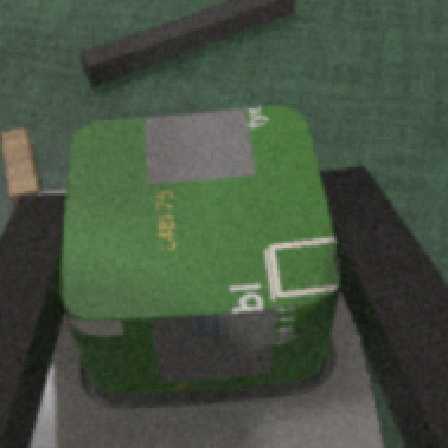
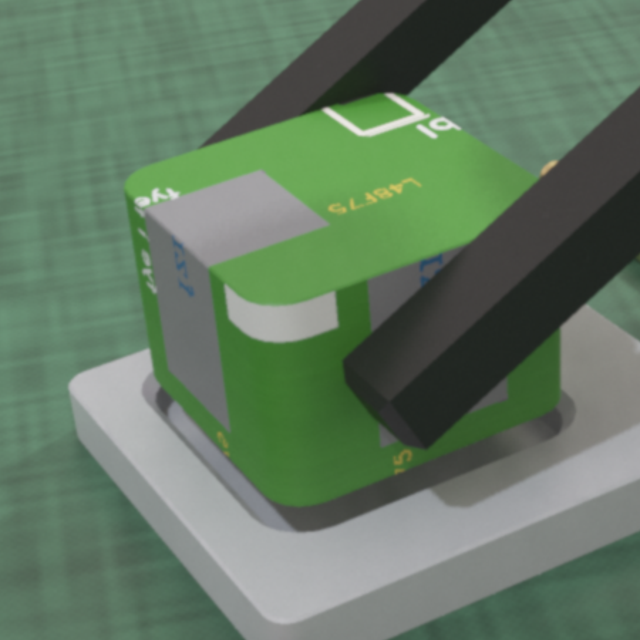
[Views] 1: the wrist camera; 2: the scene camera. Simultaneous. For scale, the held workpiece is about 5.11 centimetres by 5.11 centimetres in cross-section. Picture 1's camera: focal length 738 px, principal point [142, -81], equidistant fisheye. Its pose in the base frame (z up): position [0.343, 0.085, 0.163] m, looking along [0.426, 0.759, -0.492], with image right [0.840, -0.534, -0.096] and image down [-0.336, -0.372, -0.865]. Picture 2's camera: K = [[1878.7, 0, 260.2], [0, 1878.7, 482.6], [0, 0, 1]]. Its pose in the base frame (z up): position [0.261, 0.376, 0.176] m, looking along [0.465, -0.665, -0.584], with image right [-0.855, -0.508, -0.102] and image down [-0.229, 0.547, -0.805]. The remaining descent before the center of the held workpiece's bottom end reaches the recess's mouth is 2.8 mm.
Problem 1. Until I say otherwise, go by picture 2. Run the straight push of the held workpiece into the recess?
Yes. It's lined up and straight, so push it straight in.
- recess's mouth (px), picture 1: [202, 297]
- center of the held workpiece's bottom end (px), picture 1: [201, 291]
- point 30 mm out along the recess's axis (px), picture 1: [196, 223]
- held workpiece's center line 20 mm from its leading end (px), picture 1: [197, 244]
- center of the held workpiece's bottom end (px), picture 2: [351, 382]
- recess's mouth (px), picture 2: [352, 397]
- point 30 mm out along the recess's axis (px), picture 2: [337, 231]
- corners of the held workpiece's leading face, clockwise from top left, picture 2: [140, 364], [406, 269], [579, 402], [285, 519]
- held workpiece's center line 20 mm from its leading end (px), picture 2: [342, 273]
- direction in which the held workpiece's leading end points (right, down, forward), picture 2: [0.10, 0.81, 0.58]
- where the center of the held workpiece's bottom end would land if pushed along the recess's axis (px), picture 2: [353, 397]
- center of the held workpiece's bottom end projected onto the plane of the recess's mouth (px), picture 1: [201, 297]
